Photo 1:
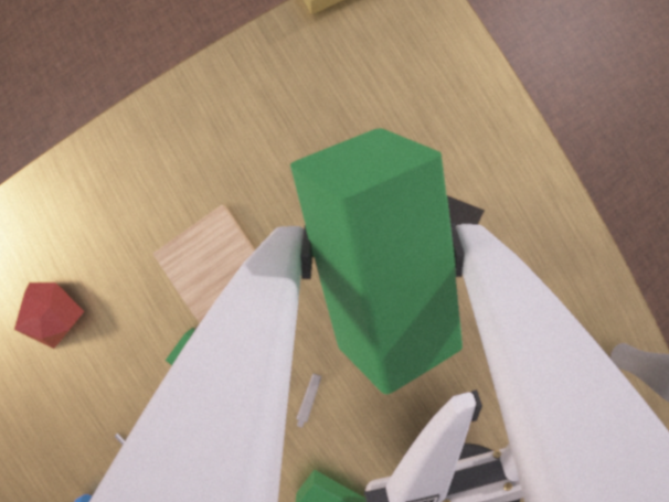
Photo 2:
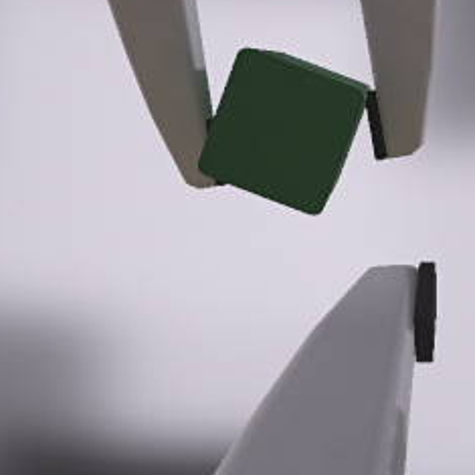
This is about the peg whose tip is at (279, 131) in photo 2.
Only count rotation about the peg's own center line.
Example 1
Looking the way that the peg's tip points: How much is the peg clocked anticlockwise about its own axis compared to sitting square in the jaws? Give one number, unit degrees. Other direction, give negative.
31
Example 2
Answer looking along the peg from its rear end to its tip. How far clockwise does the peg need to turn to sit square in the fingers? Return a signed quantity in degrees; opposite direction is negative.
31
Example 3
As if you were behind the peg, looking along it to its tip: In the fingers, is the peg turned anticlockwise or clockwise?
Anticlockwise
